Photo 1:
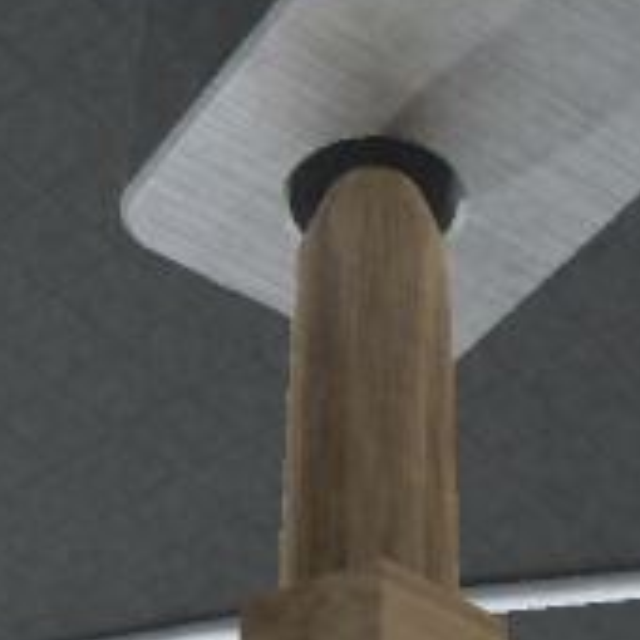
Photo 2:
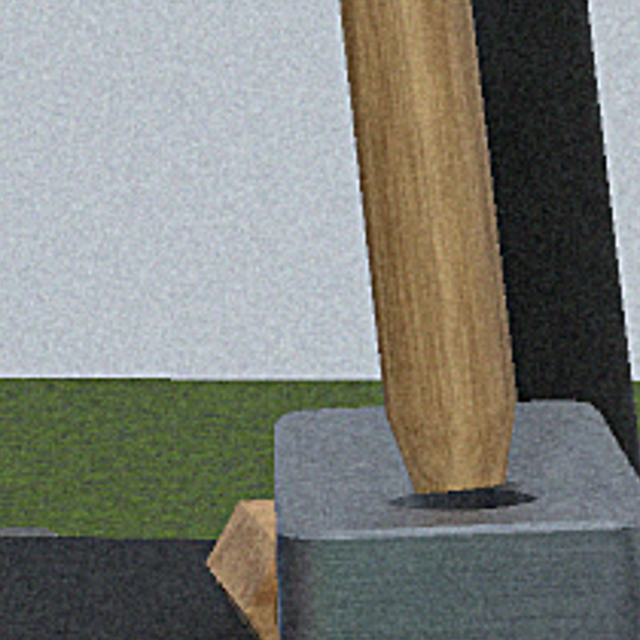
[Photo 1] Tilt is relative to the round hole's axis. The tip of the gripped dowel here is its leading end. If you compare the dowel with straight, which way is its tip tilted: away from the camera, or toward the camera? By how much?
Away from the camera, 8 degrees
